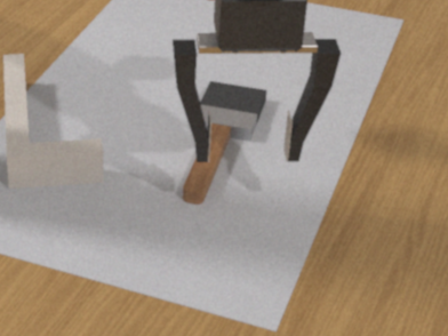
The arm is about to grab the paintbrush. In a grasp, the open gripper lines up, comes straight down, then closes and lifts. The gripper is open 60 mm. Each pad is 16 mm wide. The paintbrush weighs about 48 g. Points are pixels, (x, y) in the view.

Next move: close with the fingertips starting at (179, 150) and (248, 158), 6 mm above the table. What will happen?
It's held firmly, and lifts cleanly.
